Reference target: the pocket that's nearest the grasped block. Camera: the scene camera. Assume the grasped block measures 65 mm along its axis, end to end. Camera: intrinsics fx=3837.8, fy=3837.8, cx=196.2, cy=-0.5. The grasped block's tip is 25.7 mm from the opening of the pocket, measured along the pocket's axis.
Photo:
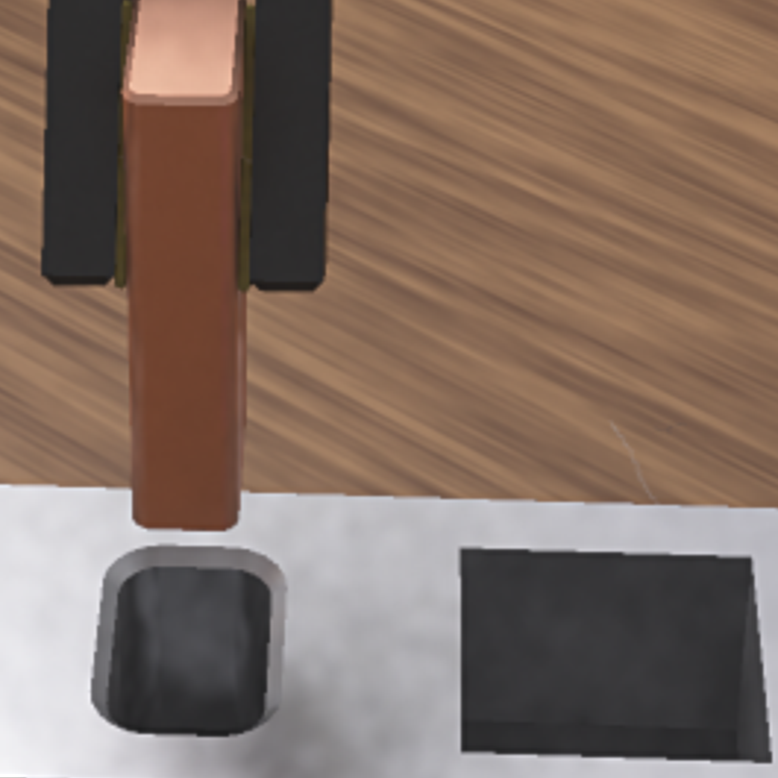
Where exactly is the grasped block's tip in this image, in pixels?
(190, 469)
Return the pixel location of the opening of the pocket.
(190, 637)
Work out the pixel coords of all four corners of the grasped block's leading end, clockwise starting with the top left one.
(150, 410), (240, 412), (232, 532), (137, 529)
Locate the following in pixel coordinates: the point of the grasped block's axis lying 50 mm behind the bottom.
(186, 146)
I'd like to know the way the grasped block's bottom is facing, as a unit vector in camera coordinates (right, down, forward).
[0.01, 0.84, 0.54]
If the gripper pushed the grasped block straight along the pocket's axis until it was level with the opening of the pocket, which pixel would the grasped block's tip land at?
(191, 622)
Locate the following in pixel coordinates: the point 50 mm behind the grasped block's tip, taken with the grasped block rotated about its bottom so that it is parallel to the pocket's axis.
(186, 145)
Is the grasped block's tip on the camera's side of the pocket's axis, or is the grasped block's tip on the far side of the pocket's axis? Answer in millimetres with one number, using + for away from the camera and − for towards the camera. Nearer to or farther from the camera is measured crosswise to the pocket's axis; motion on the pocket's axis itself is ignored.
+2.9
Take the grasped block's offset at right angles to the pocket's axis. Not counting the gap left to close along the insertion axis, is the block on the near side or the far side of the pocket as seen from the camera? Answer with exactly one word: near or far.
far
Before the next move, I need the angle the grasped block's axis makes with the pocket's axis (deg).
0°
